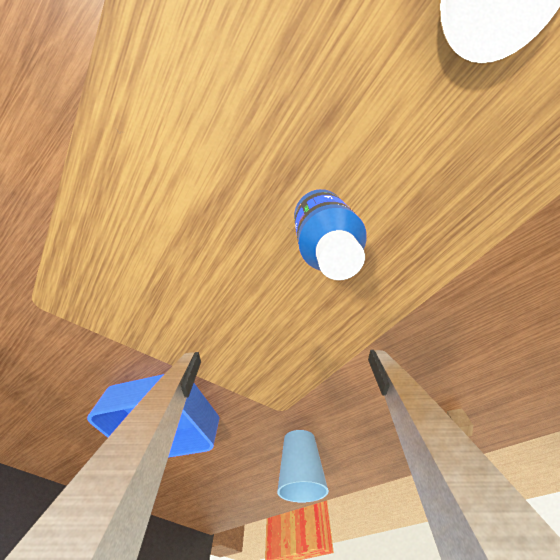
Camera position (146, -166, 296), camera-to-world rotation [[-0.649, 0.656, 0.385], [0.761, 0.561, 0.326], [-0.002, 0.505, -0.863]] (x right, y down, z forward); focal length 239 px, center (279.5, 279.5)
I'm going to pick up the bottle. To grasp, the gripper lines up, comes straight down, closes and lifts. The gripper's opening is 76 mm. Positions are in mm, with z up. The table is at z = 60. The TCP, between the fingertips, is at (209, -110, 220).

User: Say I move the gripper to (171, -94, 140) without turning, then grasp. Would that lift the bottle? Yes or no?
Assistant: Yes

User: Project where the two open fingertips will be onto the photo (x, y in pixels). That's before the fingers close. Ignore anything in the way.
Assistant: (281, 249) and (389, 247)

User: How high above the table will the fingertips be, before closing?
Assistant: 80 mm
